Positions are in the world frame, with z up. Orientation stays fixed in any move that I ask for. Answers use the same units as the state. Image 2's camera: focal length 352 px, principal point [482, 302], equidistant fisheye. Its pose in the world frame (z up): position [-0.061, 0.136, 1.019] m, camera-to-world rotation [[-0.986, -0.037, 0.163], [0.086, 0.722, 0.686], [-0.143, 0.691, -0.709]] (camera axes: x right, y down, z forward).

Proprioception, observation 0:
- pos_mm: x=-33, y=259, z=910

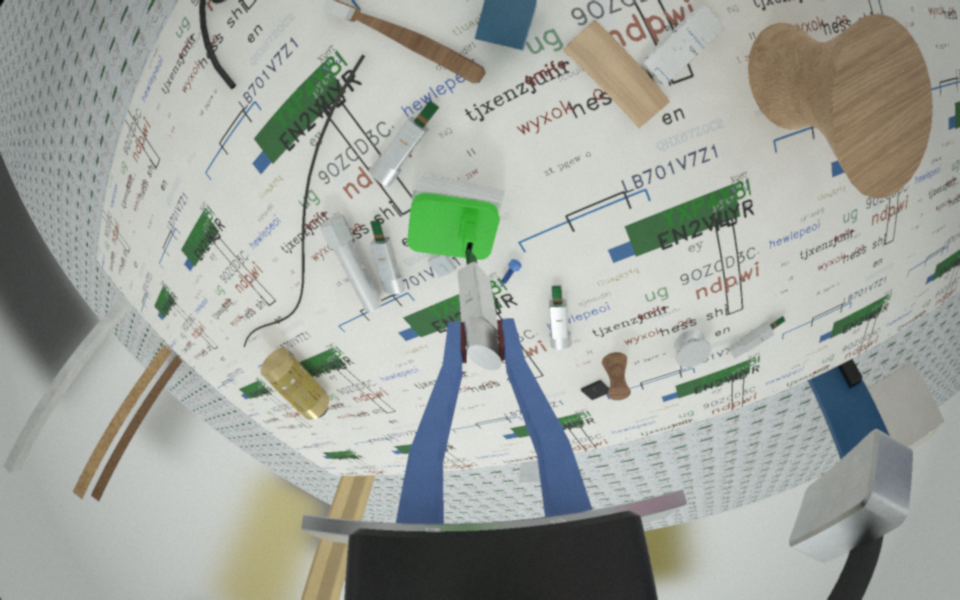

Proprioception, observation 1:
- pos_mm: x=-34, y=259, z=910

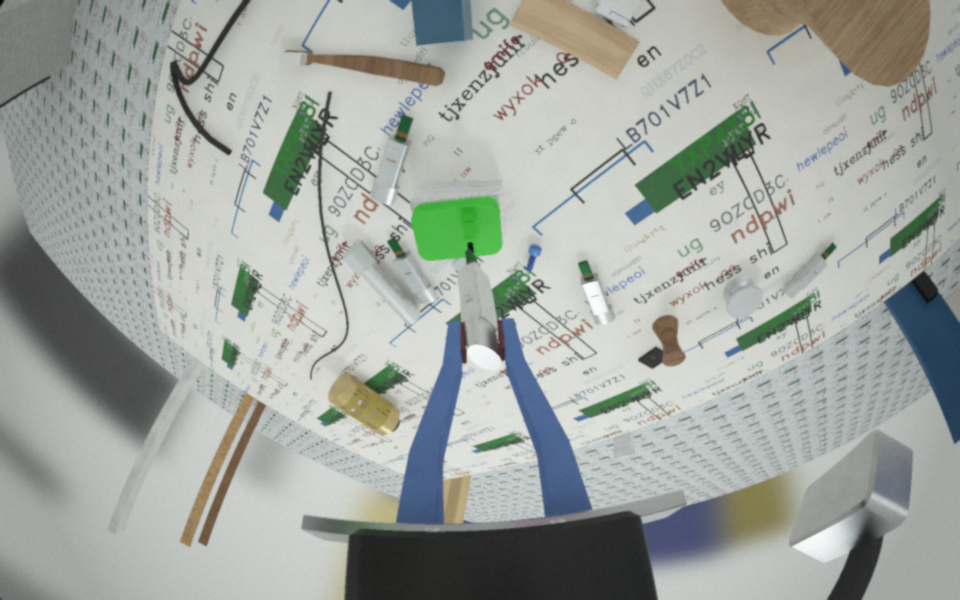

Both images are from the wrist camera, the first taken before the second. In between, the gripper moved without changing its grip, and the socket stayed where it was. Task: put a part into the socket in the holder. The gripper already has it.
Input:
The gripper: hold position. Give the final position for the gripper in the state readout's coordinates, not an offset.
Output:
x=-34, y=259, z=910
